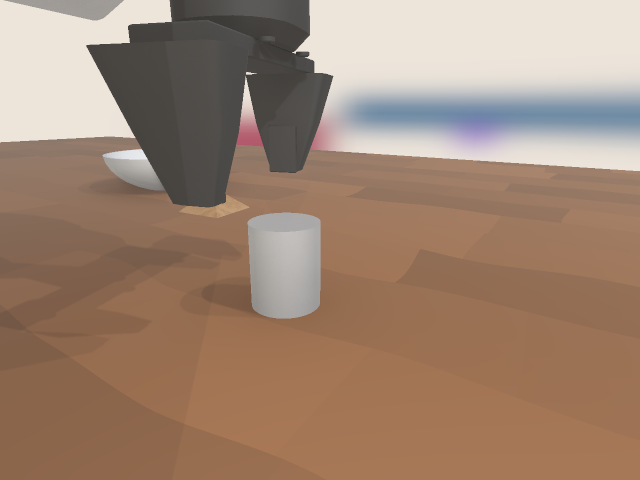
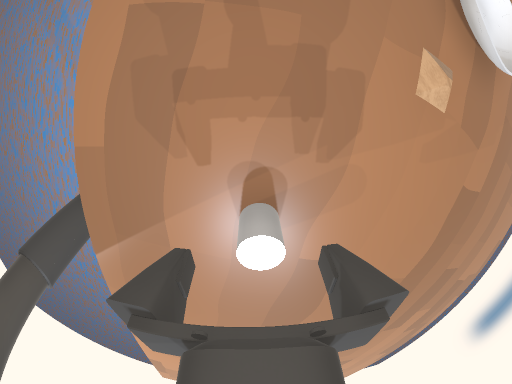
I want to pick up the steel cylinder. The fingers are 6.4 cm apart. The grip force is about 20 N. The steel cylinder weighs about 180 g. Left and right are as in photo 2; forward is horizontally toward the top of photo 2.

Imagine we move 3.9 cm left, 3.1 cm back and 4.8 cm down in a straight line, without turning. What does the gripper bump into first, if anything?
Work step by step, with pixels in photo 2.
Path of the gripper's tip: [256, 258] to [205, 242]
Height above the table: 5.0 cm to 0.2 cm
After 2.6 cm, a finger hits the steel cylinder at [285, 252].
Answer: The steel cylinder
